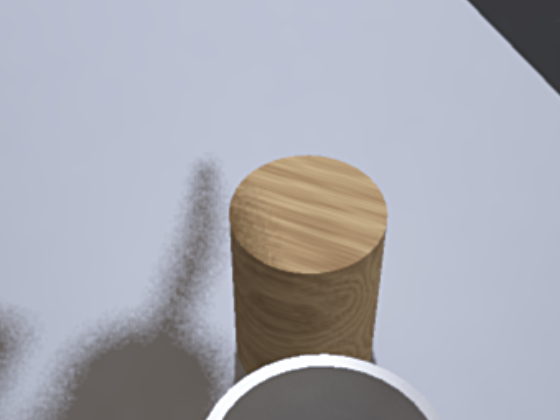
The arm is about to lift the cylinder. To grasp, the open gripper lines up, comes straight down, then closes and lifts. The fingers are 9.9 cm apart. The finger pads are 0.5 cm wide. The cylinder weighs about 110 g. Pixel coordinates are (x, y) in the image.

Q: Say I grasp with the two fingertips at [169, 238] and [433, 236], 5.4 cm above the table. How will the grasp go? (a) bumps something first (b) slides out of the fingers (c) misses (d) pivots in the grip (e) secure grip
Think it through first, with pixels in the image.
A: Way in: clear.
The fingers overlap it by 2.5 cm from their tips.
Width at the pads: 5.3 cm
Once gripped, the pads press on it about 15° from head-on.
Weight: about 110 g
Center of mass: [306, 280], 0.9 cm horizontally from the middle of where it's gripped
The pads can hold that.
Answer: e
